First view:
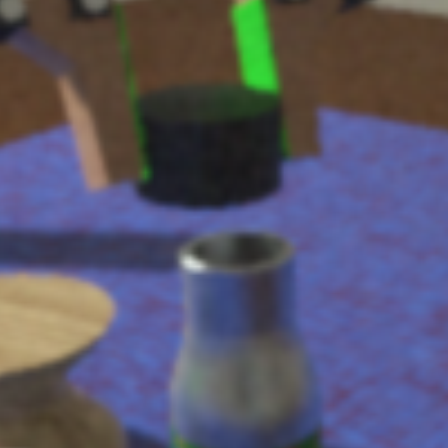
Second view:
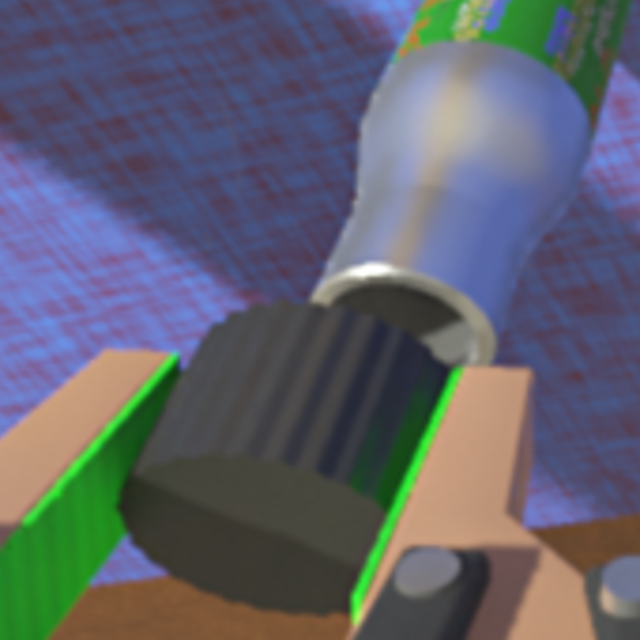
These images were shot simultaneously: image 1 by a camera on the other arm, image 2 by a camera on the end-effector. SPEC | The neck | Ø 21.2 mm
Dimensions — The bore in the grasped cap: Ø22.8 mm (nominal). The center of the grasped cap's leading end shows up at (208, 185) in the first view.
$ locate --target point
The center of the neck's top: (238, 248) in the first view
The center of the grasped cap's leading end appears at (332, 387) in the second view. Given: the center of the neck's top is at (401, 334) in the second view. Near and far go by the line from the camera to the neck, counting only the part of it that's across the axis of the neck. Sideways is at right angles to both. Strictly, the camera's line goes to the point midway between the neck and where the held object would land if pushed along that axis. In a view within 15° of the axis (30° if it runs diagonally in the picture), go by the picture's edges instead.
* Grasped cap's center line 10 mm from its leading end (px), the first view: (206, 133)
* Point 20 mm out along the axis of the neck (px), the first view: (232, 145)
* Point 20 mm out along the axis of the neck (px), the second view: (335, 499)
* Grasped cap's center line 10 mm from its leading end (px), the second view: (294, 478)
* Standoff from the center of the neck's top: 11 mm
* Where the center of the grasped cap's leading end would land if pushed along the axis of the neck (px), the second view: (370, 299)
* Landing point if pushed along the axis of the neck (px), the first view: (211, 242)
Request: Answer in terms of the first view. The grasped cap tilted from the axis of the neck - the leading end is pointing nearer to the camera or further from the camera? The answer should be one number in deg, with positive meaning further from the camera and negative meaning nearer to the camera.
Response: +1
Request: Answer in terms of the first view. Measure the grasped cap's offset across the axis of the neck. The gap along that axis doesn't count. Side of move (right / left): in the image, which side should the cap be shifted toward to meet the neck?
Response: Right
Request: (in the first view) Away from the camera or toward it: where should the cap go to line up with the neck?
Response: Toward it
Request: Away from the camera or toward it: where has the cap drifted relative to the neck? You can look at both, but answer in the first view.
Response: Away from it
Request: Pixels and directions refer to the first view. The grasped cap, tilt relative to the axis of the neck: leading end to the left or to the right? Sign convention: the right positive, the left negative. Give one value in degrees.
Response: -1
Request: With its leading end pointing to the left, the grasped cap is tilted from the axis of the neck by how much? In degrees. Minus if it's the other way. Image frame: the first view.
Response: +1
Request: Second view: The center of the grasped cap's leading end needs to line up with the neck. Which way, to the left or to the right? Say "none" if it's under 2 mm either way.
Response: Right
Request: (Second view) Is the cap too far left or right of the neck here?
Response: left
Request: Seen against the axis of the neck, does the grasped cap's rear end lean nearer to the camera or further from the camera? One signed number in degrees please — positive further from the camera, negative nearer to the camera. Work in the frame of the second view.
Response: +1
